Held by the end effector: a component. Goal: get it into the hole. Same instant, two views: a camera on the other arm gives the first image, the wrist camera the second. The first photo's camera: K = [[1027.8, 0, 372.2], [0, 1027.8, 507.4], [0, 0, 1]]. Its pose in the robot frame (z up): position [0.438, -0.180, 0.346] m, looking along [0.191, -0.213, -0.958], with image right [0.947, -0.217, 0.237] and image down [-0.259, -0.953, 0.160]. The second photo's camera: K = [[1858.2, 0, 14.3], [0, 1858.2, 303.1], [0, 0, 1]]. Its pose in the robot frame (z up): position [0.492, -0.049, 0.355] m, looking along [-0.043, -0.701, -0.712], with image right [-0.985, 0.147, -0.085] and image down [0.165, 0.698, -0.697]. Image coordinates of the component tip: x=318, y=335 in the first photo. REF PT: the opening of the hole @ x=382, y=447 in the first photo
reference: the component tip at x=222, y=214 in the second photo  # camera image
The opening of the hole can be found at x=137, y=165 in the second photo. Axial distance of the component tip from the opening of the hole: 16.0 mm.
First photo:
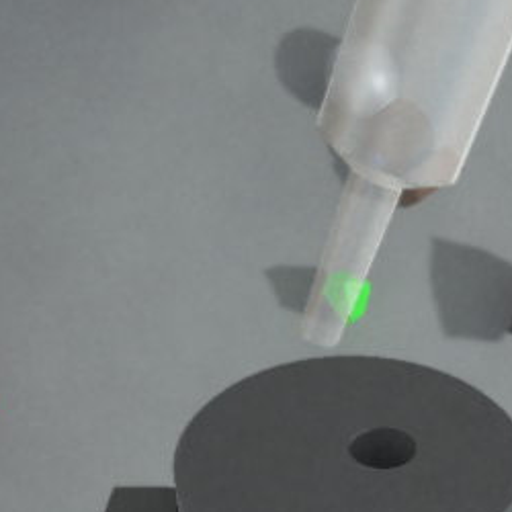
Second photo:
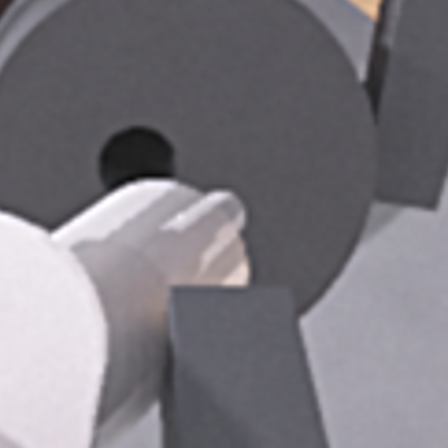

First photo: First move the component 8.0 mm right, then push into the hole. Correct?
No. Swing the component's rear end 19° left and 3° towards the camera, pivoting on its tip. Then make that move, and guide it straight in.
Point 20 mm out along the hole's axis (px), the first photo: x=387, y=309
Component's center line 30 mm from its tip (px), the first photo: x=410, y=88
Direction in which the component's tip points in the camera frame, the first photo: [-0.34, 0.75, 0.57]
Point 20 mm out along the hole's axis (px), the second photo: x=148, y=203
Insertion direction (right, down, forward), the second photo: [0.01, -0.26, 0.97]
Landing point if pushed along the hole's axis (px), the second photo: x=207, y=184
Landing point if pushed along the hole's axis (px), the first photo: x=319, y=442
